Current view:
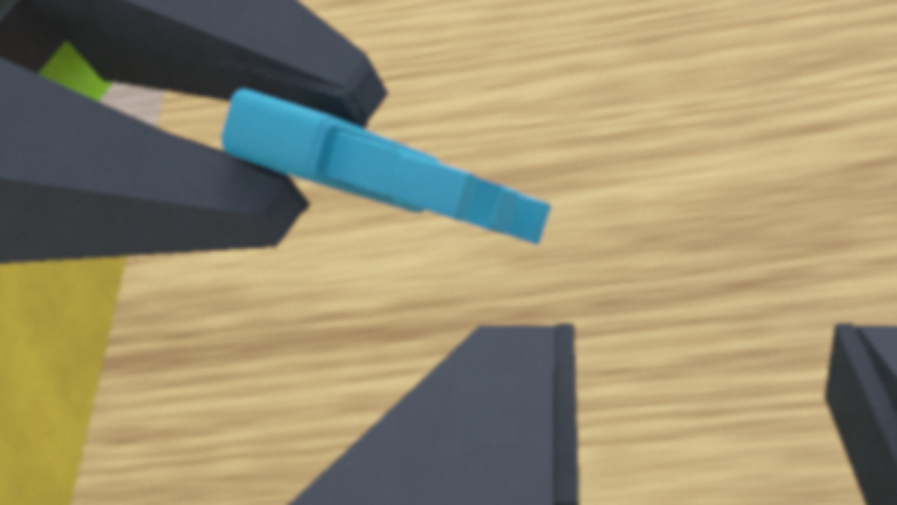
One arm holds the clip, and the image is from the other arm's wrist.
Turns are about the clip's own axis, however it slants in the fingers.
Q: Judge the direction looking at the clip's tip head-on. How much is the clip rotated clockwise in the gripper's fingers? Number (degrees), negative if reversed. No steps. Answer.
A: -28

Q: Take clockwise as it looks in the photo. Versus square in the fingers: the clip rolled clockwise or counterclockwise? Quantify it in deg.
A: counterclockwise, 28°

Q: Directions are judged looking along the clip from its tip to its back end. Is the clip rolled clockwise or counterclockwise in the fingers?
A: counterclockwise
